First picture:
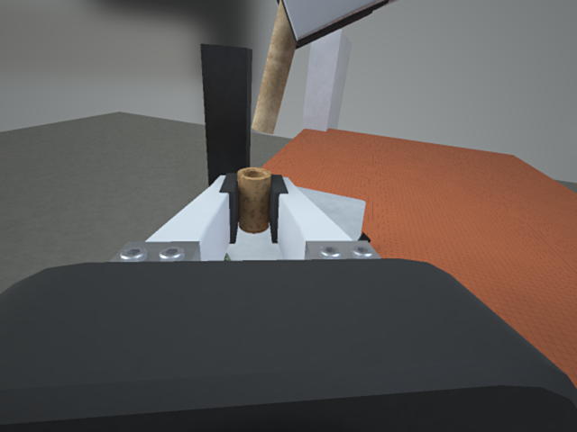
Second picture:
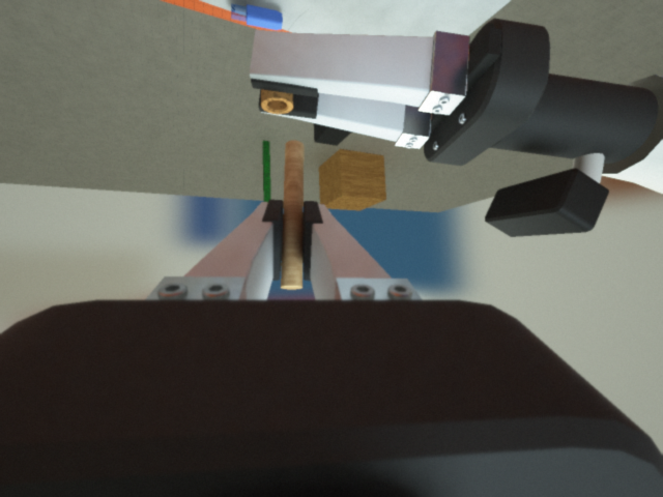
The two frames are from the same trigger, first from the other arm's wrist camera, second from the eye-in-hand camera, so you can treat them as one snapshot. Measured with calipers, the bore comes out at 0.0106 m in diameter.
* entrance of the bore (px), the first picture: (254, 173)
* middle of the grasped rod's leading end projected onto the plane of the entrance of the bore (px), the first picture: (261, 180)
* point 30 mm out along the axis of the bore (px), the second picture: (278, 160)
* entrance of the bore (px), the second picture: (277, 106)
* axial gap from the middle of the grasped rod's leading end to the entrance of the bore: 23.5 mm
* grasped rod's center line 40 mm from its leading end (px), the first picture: (287, 25)
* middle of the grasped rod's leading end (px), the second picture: (294, 145)
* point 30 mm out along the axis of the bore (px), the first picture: (255, 110)
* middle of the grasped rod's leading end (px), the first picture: (262, 130)
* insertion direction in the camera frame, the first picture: [-0.07, 0.87, 0.49]
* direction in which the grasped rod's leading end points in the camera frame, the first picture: [-0.28, 0.86, 0.42]
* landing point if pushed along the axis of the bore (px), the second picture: (293, 103)
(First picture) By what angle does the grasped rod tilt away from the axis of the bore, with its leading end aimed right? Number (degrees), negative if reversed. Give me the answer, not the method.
-12
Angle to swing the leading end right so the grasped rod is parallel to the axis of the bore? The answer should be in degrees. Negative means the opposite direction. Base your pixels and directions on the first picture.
12
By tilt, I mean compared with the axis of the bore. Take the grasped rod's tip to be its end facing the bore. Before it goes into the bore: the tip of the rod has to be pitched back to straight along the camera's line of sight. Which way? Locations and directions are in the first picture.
Away from the lens
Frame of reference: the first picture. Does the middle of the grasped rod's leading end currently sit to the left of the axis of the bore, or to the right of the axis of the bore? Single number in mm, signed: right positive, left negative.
3.5
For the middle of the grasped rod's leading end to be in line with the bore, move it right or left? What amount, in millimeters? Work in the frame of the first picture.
left, 3.5 mm
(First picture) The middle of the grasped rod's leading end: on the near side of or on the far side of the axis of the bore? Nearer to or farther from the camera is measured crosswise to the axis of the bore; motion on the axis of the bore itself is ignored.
near side
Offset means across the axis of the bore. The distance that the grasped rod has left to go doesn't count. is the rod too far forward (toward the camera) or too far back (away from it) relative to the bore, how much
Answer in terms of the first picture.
too far forward, 8.7 mm
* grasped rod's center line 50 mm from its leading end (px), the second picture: (292, 235)
